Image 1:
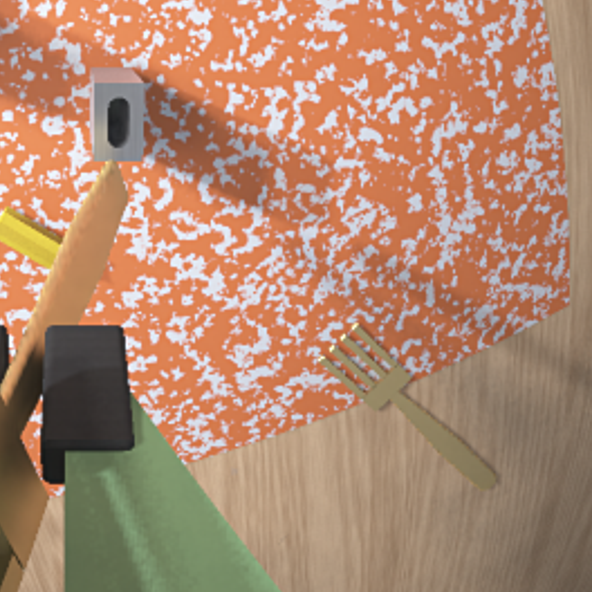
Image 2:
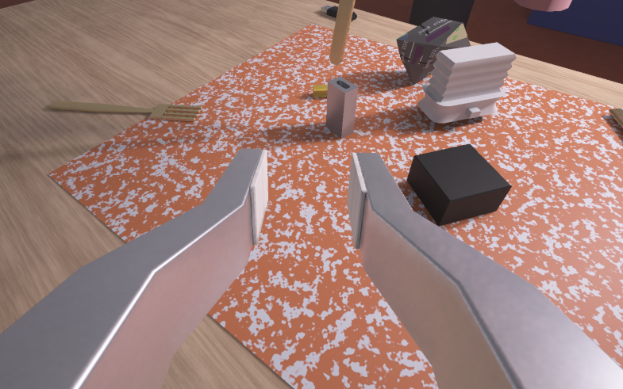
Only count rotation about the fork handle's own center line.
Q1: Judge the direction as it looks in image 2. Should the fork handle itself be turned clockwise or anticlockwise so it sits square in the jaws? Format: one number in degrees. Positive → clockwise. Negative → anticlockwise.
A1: 20
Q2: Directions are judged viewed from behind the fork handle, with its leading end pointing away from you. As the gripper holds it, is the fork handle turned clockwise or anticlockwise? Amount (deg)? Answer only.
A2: anticlockwise, 20 degrees
